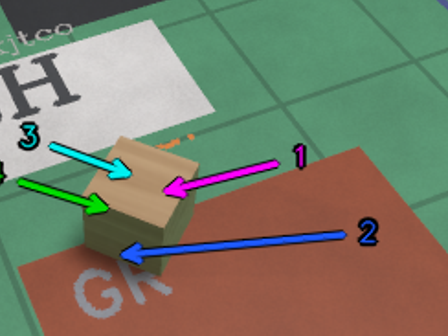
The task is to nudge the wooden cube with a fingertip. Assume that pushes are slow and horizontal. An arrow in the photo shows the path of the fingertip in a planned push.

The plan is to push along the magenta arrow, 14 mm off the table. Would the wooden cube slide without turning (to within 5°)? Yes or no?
Yes
